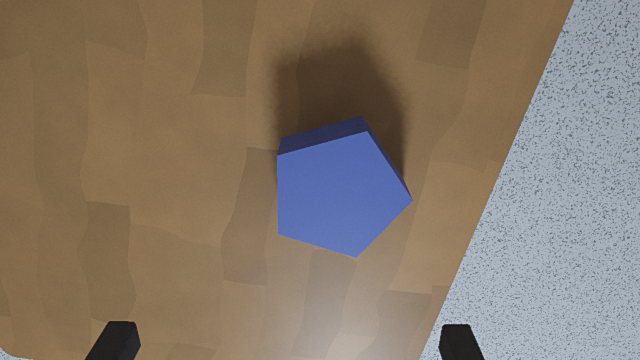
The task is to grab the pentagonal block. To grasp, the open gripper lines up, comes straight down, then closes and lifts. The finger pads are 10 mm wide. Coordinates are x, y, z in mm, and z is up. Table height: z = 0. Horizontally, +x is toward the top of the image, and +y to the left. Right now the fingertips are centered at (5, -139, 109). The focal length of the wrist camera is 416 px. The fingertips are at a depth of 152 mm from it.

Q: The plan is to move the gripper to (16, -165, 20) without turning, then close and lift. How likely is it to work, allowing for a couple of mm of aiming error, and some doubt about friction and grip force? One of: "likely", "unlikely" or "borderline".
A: likely

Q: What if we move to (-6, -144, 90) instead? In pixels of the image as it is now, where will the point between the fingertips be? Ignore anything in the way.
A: (304, 319)

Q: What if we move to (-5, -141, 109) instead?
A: (295, 354)

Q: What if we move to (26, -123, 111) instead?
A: (240, 293)

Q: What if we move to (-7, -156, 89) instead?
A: (333, 318)

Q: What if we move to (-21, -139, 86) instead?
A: (294, 339)

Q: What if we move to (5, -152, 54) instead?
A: (322, 249)

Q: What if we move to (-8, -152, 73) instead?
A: (324, 296)
